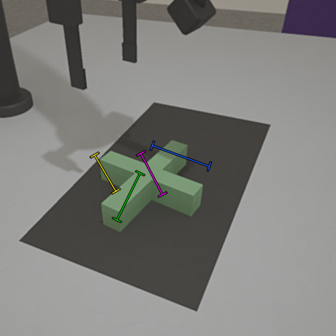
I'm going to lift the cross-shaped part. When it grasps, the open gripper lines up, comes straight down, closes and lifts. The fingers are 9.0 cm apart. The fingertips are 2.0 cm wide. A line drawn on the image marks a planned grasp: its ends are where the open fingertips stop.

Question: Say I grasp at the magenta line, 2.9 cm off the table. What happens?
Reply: It's held firmly, and lifts cleanly.
